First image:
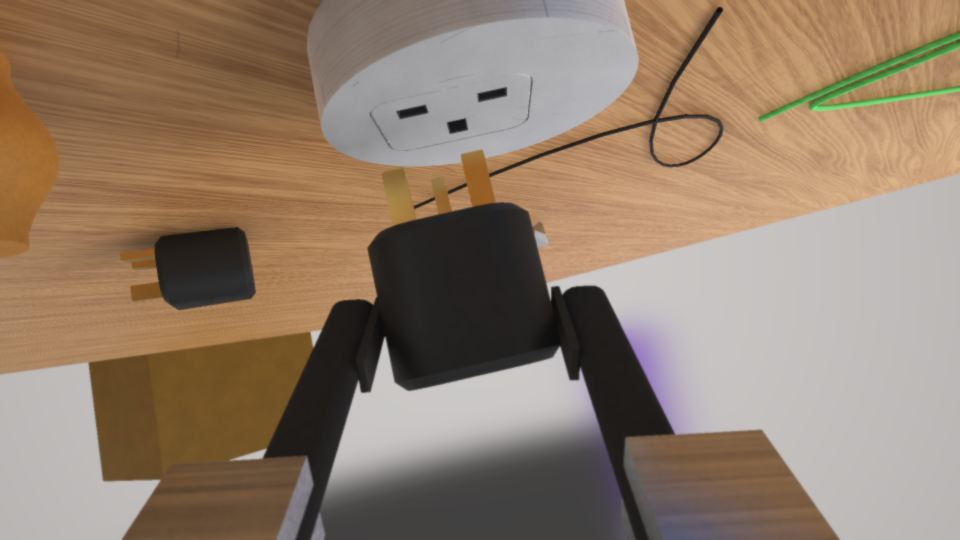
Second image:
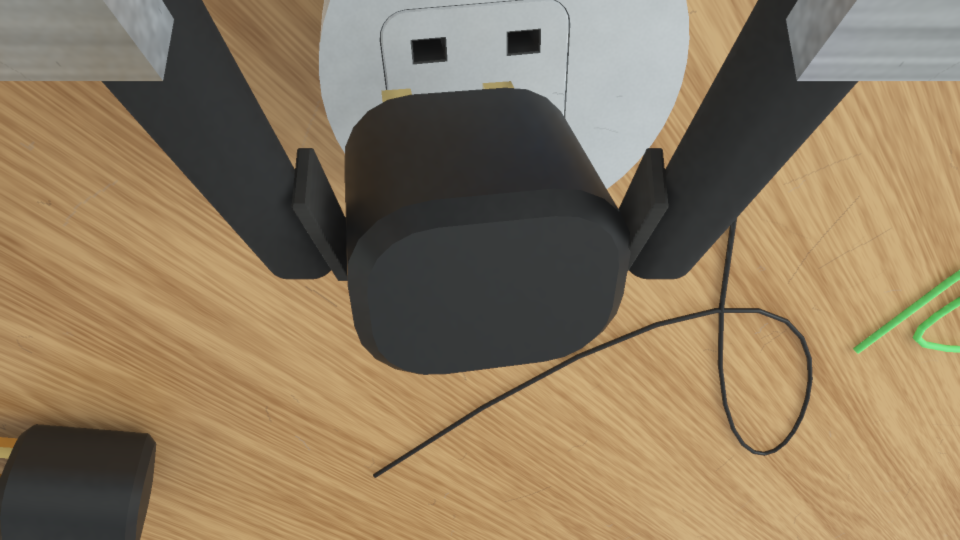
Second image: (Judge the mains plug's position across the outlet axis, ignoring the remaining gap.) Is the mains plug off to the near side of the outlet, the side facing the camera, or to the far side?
far
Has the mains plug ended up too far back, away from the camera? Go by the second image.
Yes
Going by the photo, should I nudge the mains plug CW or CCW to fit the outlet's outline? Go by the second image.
Nudge it 2° CCW.
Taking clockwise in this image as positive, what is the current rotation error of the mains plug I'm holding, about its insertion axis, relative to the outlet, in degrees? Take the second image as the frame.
+2°
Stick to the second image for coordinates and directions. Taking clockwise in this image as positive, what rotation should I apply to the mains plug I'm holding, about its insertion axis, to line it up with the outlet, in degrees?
-2°
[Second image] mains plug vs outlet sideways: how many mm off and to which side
10 mm, left
